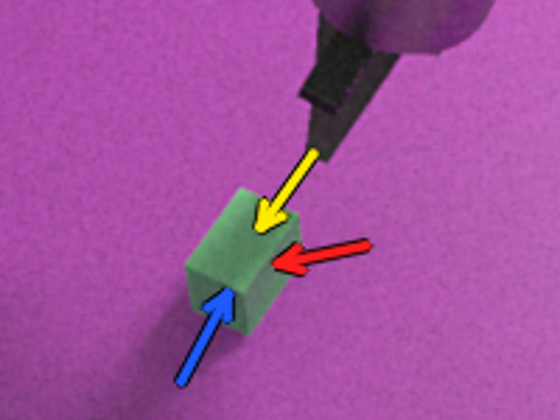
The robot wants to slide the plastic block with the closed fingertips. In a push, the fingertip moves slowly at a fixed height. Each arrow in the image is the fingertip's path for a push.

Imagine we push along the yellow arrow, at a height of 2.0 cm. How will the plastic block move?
It slides along with almost no turn.

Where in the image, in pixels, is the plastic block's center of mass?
[245, 262]

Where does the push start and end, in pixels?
From [313, 153] to [260, 227]
